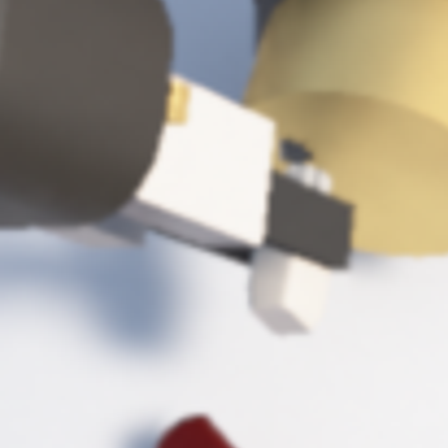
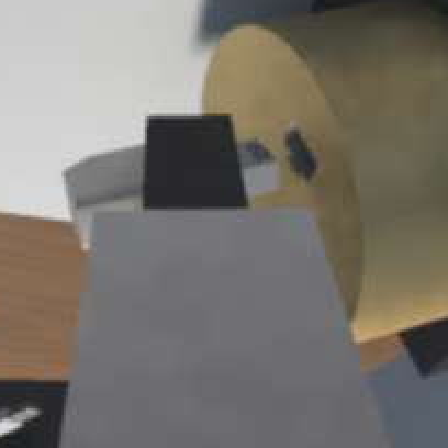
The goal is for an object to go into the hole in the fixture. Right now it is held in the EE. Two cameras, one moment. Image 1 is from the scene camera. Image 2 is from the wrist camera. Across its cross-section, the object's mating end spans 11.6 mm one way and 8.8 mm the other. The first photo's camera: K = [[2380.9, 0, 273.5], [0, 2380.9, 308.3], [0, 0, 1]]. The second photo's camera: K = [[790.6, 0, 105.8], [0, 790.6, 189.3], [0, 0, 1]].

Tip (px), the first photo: x=308, y=176
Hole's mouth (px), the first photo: x=291, y=152
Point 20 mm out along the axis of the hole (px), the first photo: x=271, y=216
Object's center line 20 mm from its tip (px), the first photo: x=295, y=243
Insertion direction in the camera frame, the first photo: [0.26, -0.85, 0.47]
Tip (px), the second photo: x=268, y=162
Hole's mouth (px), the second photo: x=300, y=151
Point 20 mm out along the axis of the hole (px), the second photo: x=209, y=172
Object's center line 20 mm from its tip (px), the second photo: x=177, y=184
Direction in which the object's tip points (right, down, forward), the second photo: [0.97, -0.23, 0.13]
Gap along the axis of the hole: 4 mm
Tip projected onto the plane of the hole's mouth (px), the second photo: x=287, y=158
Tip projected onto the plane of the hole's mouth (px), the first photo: x=312, y=162
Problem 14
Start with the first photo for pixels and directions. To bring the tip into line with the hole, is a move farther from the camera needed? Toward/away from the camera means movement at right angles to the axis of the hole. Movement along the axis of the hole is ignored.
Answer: No
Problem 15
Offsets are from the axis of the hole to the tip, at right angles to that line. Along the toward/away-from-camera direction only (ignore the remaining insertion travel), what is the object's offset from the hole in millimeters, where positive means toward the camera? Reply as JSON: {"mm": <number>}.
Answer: {"mm": -2}
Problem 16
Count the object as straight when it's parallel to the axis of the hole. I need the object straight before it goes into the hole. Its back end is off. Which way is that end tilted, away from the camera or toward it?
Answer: Away from the camera.
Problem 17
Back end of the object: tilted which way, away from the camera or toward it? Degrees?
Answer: Away from the camera, 1.9°
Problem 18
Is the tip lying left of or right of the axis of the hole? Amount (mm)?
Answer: 6 mm right
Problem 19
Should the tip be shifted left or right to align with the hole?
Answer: Left
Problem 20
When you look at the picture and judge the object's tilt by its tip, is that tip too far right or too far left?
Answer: The tip is too far left.
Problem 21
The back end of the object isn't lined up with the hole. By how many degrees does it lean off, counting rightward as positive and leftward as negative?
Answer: +6.0°
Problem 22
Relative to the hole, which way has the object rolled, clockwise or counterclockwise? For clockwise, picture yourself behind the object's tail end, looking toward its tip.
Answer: Counterclockwise
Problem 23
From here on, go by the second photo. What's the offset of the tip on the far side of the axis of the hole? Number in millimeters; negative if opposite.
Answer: +6
